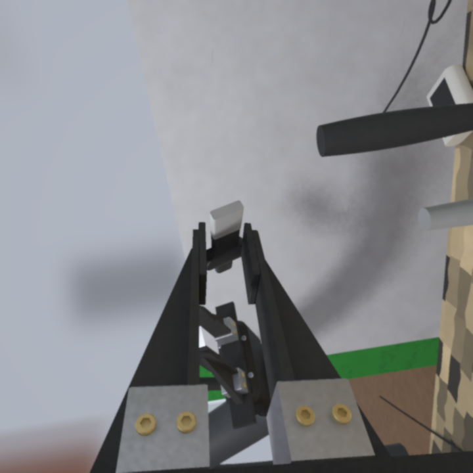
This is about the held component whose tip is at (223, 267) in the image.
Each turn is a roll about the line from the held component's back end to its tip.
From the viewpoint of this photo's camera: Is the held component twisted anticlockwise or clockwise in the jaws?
Anticlockwise

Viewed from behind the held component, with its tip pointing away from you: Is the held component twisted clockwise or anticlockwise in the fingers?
Anticlockwise

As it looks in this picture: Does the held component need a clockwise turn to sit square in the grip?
Yes
